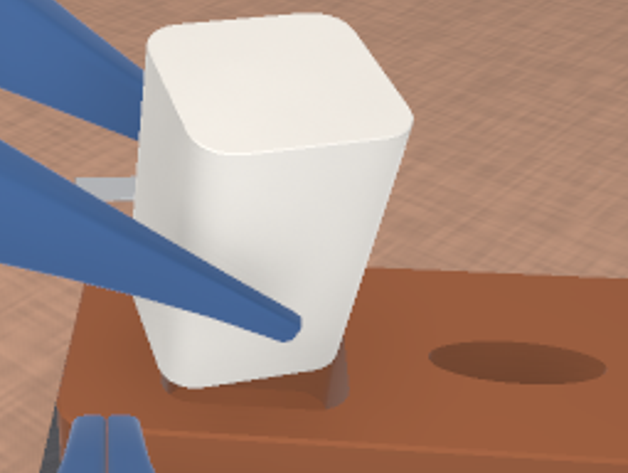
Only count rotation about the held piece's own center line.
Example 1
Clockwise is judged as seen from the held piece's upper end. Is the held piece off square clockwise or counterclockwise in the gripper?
counterclockwise
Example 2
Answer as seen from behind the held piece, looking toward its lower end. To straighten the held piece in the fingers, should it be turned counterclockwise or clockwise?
clockwise
